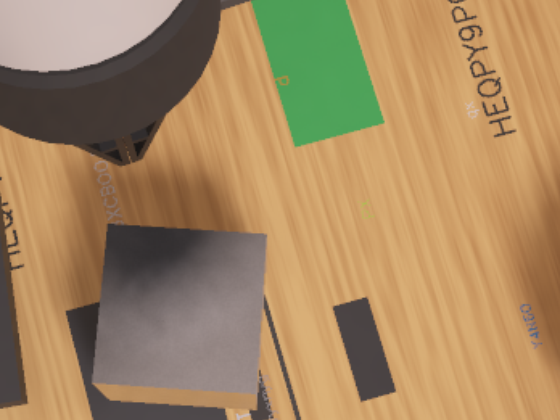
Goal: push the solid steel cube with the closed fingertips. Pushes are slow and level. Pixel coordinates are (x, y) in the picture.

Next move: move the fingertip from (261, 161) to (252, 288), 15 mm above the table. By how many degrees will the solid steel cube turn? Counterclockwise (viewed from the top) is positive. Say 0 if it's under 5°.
-20
